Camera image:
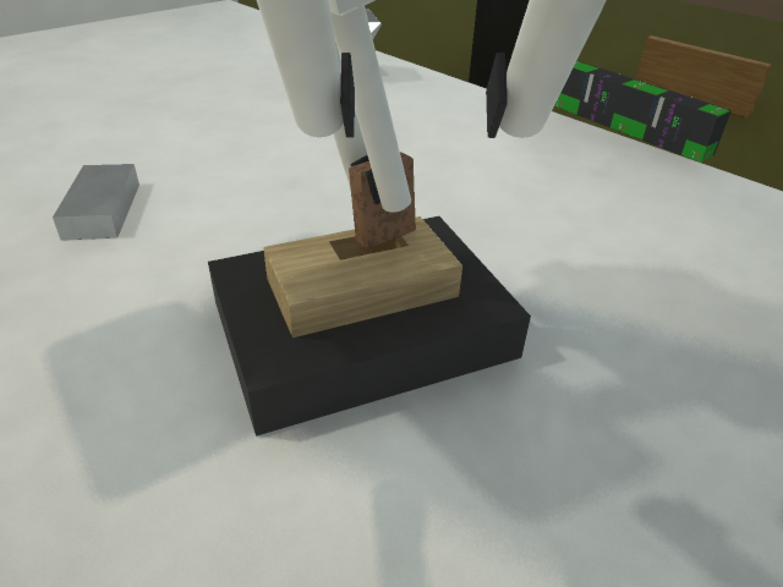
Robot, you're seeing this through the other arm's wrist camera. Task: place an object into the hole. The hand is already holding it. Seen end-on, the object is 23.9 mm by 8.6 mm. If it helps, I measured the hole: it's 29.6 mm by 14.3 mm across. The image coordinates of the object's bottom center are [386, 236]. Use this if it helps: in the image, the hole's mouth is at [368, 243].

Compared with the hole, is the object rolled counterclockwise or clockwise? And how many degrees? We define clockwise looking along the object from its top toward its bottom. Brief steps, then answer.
Across its bottom, its midline runs from [363, 245] to [408, 228]
Matched to the hole, that would run from [360, 243] to [411, 230]
So it's rolled about 12° counterclockwise
=> 12 degrees counterclockwise
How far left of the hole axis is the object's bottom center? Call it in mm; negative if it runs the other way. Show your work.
Bottom at [386, 236], hole at [368, 243]
Gap along the axis ≈ 2.0 mm
Pushed straight in, it lands at [386, 240]
Its miss has a component of 17.3 px right
Scale that way ≈ 2.44 px/mm
Offset = 17.3 / 2.44 = 7.1 mm
=> -7.1
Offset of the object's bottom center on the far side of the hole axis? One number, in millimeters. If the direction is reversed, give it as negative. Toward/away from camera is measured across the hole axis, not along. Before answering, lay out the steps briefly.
Bottom at [386, 236], hole at [368, 243]
Gap along the axis ≈ 2.0 mm
Pushed straight in, it lands at [386, 240]
Its miss has a component of 3.2 px farther from the camera
Scale that way ≈ 1.34 px/mm
Offset = 3.2 / 1.34 = 2.4 mm
=> 2.4
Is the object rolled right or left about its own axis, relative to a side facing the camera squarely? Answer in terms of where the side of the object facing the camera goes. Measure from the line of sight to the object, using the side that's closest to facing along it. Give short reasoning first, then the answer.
Across its bottom, its midline runs from [363, 245] to [408, 228]
Square to the camera, that would run from [359, 238] to [413, 234]
So it's rolled about 32° right
=> right
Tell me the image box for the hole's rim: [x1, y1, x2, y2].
[328, 228, 408, 260]
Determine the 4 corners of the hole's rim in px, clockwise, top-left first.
[328, 241], [395, 228], [408, 245], [340, 260]
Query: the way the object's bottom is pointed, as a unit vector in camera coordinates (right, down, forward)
[0.06, 0.82, 0.57]
